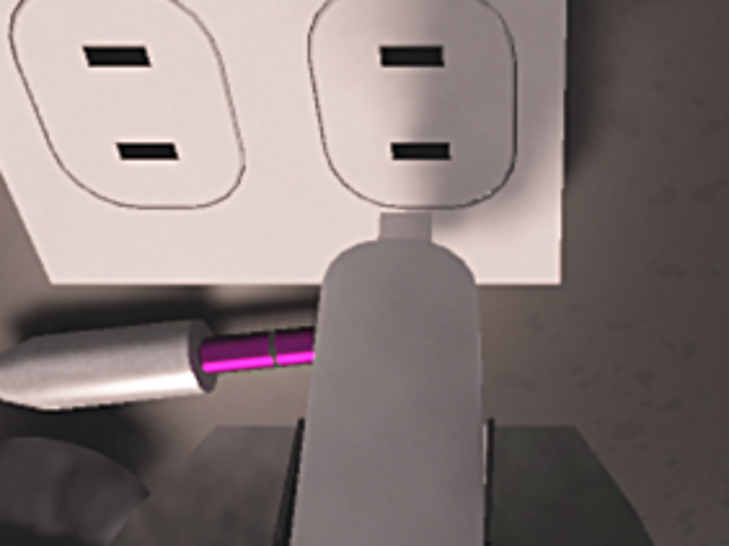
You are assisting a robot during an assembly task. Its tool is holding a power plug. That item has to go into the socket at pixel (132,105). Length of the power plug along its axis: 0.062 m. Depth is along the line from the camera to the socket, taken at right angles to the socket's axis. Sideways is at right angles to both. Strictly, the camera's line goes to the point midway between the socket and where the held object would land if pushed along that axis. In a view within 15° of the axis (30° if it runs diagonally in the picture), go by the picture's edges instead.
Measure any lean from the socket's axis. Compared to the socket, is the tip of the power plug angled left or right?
Left.
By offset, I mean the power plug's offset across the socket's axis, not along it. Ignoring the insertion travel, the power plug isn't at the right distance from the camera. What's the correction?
Bring it closer to the camera.
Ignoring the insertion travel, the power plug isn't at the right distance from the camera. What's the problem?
It's too far from the camera.
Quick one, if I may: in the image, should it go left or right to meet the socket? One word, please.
left
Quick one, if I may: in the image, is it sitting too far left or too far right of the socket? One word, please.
right
